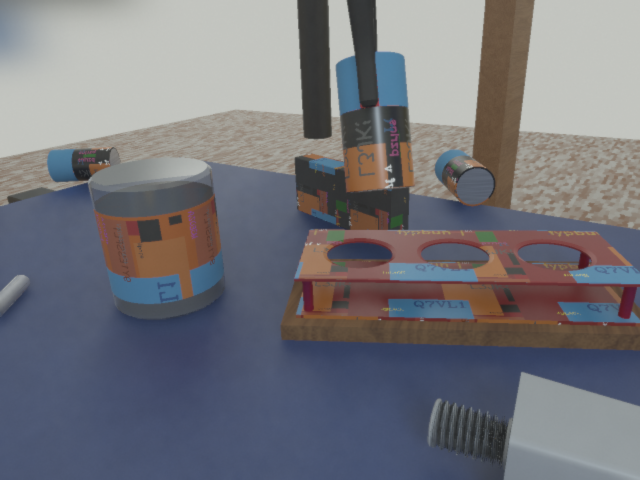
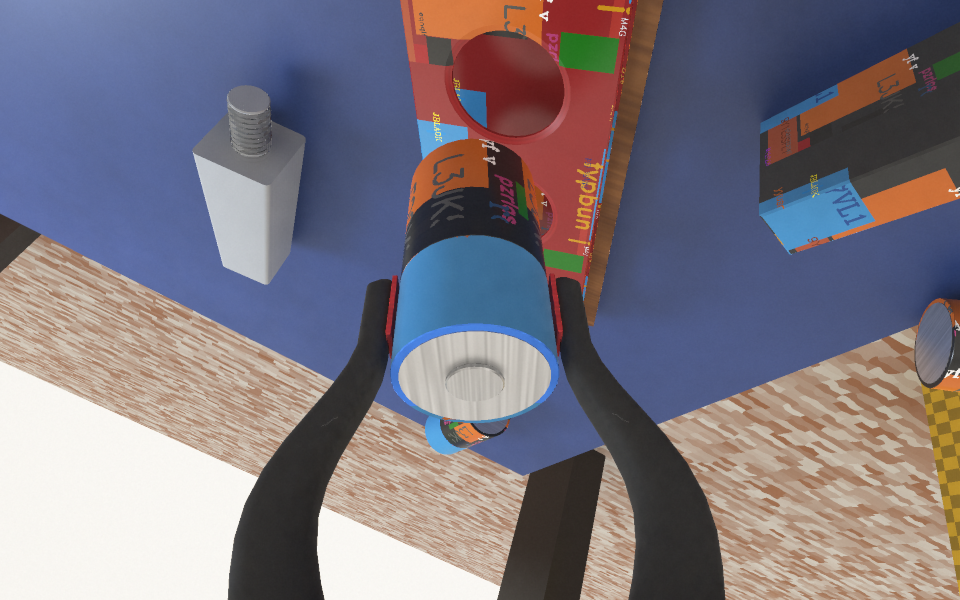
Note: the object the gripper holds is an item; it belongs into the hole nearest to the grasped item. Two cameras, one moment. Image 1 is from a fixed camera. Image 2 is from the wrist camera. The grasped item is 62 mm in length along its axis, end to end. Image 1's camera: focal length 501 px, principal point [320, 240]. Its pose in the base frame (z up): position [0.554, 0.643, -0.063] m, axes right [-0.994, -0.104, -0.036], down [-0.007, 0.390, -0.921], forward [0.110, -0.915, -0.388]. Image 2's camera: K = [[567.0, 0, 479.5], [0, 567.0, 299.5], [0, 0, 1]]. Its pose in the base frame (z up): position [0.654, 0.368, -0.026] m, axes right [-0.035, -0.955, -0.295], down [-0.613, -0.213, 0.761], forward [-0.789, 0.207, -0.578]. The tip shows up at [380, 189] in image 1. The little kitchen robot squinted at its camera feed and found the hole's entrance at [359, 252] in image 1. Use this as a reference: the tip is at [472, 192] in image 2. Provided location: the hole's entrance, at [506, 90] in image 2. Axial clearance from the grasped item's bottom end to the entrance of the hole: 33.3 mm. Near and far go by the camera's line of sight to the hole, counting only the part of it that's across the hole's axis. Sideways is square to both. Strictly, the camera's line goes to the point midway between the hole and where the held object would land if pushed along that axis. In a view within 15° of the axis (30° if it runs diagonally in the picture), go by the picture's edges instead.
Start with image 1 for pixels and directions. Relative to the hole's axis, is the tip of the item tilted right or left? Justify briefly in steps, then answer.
Tip at [380, 189]
30 mm back along its center line: [375, 127]
If it were straight, that would be at [381, 127]
The difference has a component of 5.7 px left
At about 2.14 px/mm, that's 5.7 / 2.14 = 2.7 mm
Its tail end leans asin(2.7 / 30) = 5° that way, so its tip points right
=> Right

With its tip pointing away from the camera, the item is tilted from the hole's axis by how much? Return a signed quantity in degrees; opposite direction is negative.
-18

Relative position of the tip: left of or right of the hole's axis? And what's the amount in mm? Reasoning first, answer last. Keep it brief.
Tip at [380, 189], hole at [359, 252]
Gap along the axis ≈ 33.3 mm
Pushed straight in, it lands at [379, 252]
Its miss has a component of 20.3 px right
Scale that way ≈ 1.96 px/mm
Offset = 20.3 / 1.96 = 10.4 mm
=> Right, 10.4 mm

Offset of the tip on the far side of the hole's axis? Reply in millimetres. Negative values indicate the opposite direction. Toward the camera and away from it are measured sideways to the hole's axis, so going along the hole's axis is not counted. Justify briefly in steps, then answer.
Image 1: tip at [380, 189], hole at [359, 252]
Image 2: tip at [472, 192], hole at [506, 90]
Let g be the gap along the axis, d the offset away from image 1's camera, and s the offset to the right in image 1
s ≈ 10.3 mm
In image 1 it looks 30.1 mm out along the axis: 0.91 g + 0.41 d - 0.01 s = 30.1
In image 2 it looks 4.1 mm across the axis (right is positive): 0.91 d + 0.41 s = 4.1
Solving: g = 33.3 mm, d = -0.1 mm
=> -0.1
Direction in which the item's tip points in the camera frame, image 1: [0.09, 0.99, 0.07]
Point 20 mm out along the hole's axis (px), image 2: [486, 130]
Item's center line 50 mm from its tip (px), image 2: [474, 336]
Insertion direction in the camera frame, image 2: [0.29, -0.76, 0.58]
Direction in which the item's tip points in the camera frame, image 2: [-0.02, -0.73, 0.68]
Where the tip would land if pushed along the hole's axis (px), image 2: [505, 120]

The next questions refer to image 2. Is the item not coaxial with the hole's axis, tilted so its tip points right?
No
